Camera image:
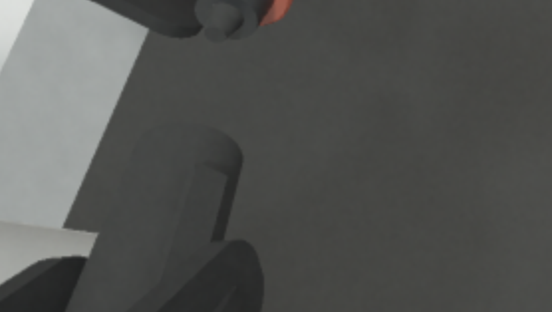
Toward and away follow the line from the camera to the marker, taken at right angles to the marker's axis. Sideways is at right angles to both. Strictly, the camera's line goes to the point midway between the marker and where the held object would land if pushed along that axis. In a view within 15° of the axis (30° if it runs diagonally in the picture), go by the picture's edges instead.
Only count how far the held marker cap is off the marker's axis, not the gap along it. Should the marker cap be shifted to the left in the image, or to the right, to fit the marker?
It should be shifted to the left.
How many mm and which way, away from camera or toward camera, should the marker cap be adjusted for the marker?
10 mm toward the camera.
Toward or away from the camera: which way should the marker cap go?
Toward the camera
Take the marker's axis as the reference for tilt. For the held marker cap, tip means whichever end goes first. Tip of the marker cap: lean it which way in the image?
Right
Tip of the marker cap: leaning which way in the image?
Left
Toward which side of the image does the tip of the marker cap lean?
Left
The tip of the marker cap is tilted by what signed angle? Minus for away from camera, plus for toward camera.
-6°
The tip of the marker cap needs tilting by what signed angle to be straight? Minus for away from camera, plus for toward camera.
+6°
